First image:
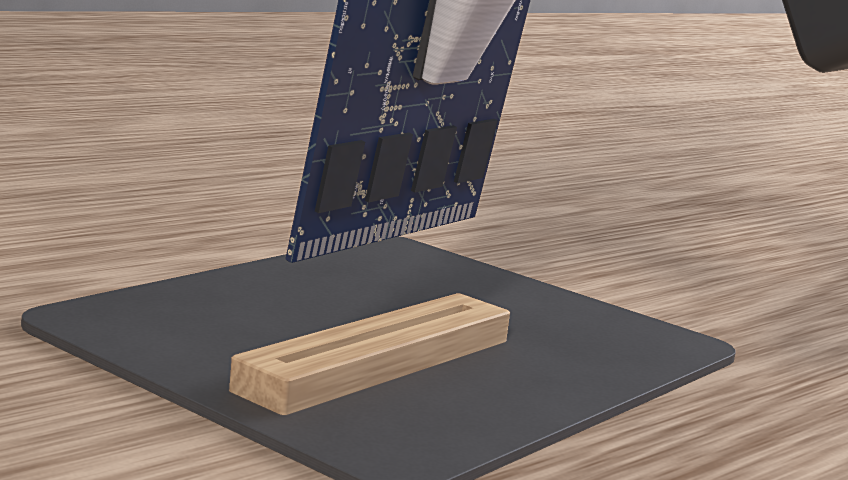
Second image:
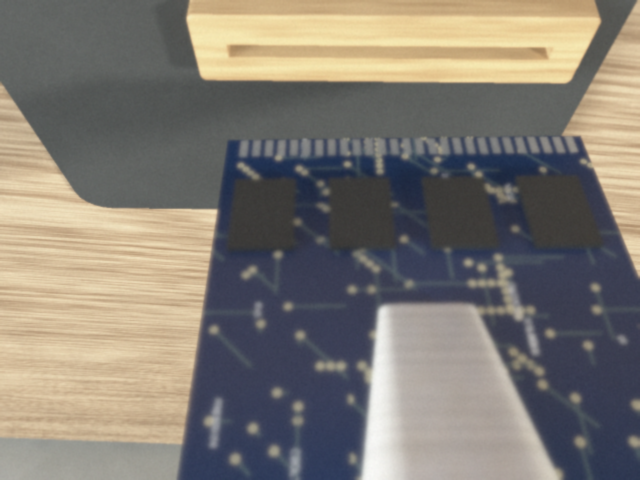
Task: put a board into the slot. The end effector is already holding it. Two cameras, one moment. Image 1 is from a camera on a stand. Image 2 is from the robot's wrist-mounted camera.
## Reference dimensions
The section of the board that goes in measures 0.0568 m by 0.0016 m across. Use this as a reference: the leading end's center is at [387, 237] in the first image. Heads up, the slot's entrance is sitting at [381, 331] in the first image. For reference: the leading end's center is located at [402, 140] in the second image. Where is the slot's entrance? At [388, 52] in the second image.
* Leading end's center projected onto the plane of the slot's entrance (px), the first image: [377, 332]
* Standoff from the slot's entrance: 20 mm
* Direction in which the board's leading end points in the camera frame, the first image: [-0.22, 0.90, 0.37]
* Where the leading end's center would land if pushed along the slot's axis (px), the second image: [396, 52]
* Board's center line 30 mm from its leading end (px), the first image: [420, 95]
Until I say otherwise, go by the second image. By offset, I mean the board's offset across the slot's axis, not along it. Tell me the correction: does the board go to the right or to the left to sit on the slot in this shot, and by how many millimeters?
To the left, 1 millimeter
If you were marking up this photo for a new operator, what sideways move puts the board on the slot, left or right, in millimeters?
Left, 1 mm
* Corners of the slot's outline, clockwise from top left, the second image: [226, 44], [554, 47], [548, 60], [228, 57]
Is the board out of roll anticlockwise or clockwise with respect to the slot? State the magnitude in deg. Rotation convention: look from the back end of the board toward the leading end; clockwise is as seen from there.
Anticlockwise, 1 degree
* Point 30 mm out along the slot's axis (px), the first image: [397, 188]
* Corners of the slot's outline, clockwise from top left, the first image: [274, 358], [463, 304], [473, 308], [286, 363]
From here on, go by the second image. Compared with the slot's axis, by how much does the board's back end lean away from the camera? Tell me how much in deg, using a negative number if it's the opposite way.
-9
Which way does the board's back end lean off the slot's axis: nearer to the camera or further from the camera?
Nearer
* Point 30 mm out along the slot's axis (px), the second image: [397, 191]
